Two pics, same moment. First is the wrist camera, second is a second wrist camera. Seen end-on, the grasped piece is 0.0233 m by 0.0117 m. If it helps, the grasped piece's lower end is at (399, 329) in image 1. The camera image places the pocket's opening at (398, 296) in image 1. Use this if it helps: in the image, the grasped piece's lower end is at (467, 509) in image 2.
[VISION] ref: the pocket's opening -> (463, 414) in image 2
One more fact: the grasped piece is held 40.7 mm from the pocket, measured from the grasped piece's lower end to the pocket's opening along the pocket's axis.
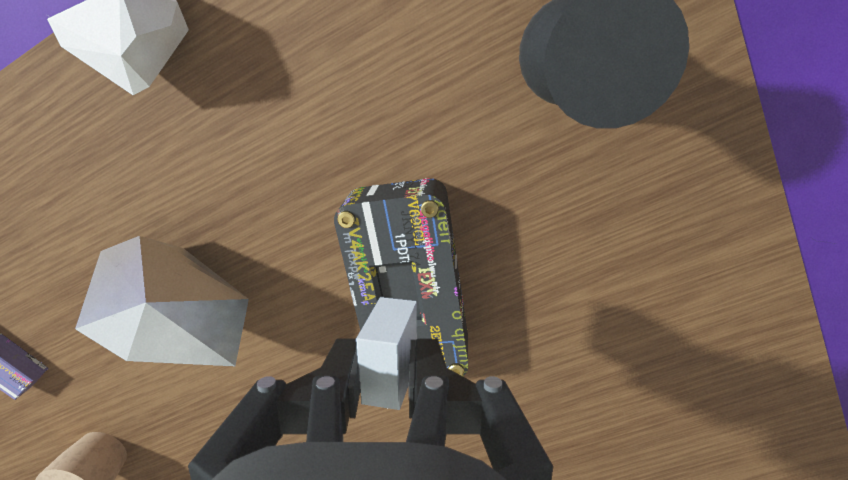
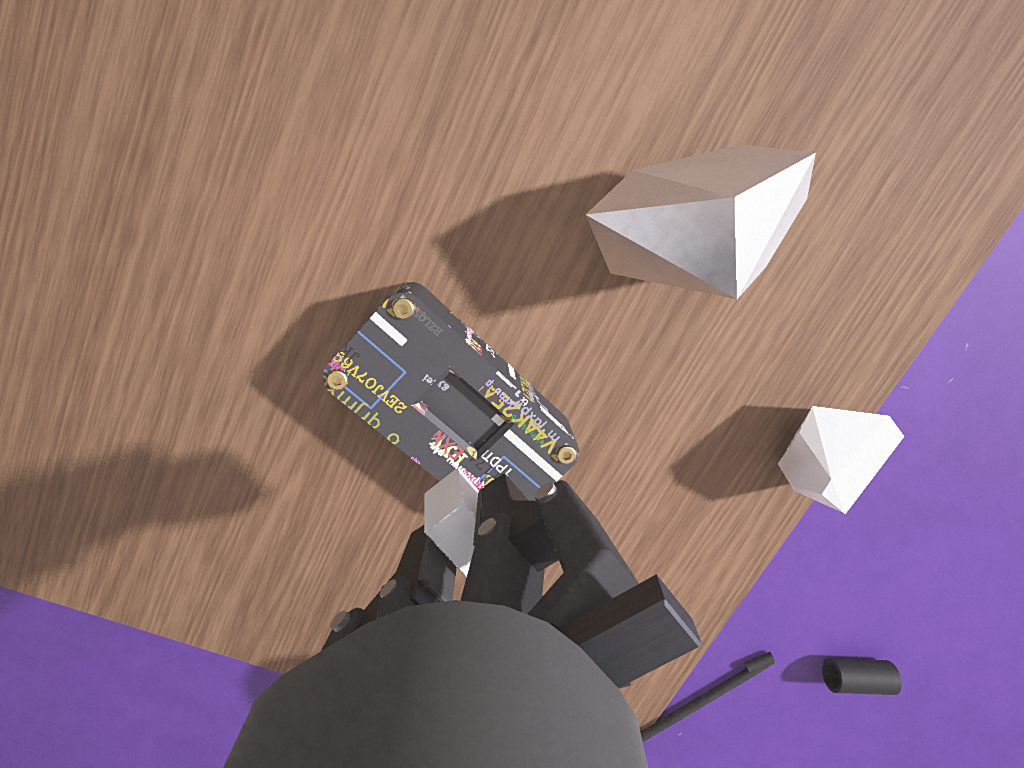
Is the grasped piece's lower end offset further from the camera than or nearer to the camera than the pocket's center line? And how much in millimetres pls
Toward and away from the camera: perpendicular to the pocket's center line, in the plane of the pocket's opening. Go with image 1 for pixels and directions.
nearer, 11.9 mm

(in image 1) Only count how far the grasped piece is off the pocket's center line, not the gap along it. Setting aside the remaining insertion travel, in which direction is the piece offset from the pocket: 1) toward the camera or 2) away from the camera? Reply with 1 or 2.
1

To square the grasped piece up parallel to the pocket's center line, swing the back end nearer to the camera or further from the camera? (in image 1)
nearer

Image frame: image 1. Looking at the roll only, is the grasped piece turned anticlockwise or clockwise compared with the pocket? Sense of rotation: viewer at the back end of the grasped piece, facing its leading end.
clockwise

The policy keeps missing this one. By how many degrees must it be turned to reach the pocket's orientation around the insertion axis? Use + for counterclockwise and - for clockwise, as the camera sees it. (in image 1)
9.0°

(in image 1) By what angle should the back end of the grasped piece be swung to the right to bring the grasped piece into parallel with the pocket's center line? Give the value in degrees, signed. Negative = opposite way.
7.1

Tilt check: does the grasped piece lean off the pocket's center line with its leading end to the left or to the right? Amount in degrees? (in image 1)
right, 7.1 degrees
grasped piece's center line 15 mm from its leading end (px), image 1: (386, 358)
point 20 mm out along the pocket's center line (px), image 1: (391, 322)
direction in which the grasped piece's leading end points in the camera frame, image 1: [0.21, -0.40, 0.89]
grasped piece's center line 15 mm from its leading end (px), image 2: (472, 535)
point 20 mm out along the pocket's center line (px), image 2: (461, 439)
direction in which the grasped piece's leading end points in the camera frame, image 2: [-0.15, -0.23, 0.96]
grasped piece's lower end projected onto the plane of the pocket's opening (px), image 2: (469, 447)
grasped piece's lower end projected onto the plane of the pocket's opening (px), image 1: (412, 273)
